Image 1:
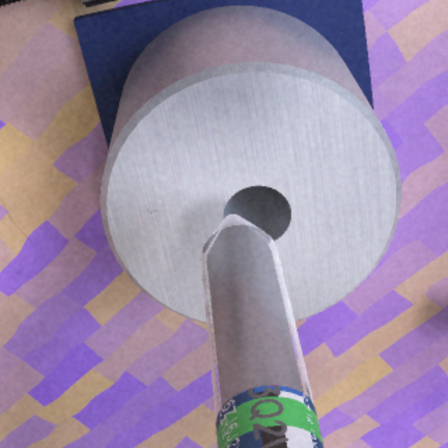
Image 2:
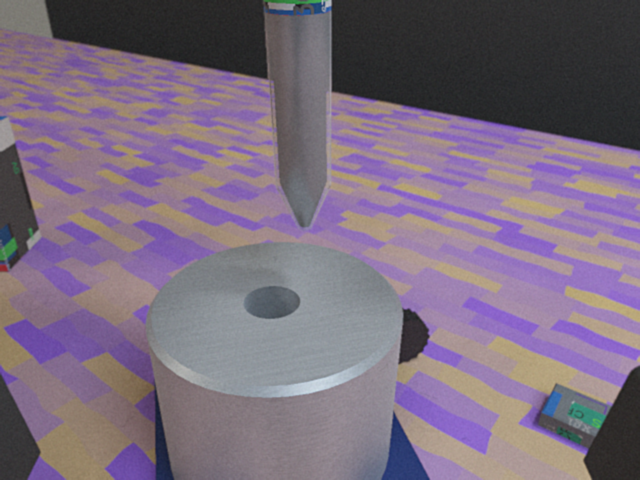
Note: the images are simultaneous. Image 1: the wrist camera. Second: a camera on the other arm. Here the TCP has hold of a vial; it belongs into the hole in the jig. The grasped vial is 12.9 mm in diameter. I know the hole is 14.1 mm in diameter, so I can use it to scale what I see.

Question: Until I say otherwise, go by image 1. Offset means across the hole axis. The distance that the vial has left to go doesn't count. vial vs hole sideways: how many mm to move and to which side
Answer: 4.8 mm, right
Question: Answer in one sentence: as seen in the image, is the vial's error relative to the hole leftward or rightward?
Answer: Its error is leftward.
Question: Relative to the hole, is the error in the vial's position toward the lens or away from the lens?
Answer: Toward the lens
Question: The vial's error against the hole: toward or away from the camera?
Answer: Toward
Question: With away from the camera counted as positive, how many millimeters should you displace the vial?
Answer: 9.3 mm
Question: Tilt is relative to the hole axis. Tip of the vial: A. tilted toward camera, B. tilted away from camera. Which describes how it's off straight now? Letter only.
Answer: A
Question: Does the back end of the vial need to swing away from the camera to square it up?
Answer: No
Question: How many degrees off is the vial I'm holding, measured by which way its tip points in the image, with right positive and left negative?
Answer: -2°
